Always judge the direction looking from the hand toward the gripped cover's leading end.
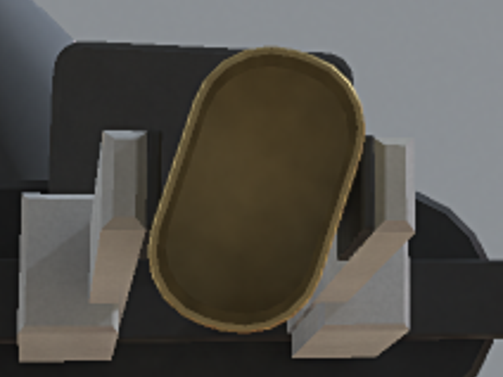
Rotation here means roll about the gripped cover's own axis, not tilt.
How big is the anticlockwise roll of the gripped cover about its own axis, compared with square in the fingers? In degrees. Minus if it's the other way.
16
